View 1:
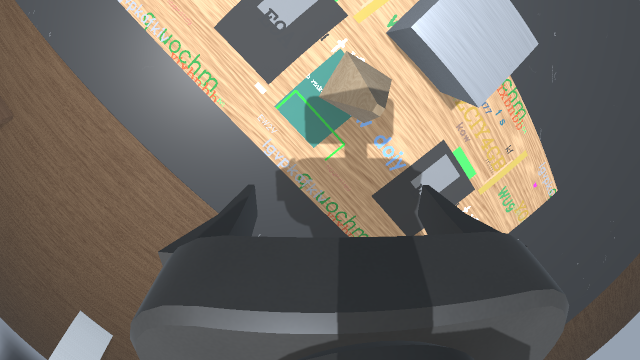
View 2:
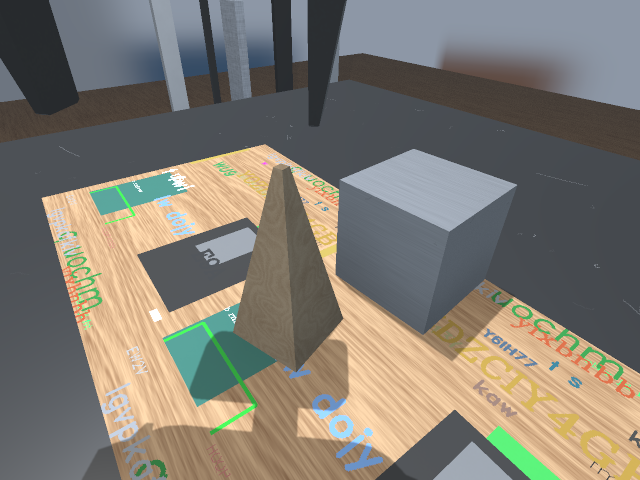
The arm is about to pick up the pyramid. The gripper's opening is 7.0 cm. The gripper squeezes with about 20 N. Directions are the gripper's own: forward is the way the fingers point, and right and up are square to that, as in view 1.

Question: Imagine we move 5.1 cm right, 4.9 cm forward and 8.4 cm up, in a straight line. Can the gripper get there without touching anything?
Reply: Yes.

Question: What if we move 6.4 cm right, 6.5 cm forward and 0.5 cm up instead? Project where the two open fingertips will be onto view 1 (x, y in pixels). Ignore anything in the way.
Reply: (378, 142) and (478, 146)

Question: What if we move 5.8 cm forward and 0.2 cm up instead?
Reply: (273, 150) and (391, 151)

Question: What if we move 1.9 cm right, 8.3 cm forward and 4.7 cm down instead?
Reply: (307, 203) and (400, 203)
